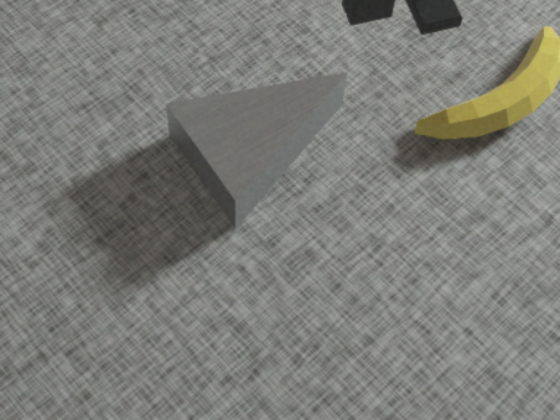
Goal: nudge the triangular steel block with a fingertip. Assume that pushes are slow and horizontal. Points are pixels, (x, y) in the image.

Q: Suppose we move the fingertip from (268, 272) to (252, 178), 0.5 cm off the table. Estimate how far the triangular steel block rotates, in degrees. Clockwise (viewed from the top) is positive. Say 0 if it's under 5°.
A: 24
